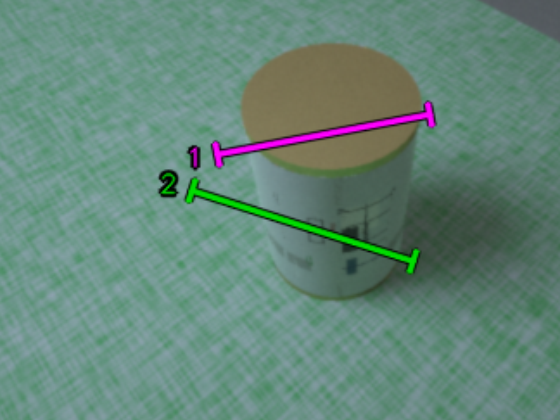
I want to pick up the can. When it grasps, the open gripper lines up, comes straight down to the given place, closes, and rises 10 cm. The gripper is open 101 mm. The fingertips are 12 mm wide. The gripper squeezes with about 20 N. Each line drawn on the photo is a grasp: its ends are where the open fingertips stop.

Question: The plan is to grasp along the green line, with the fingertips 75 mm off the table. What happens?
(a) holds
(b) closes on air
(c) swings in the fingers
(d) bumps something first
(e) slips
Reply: e
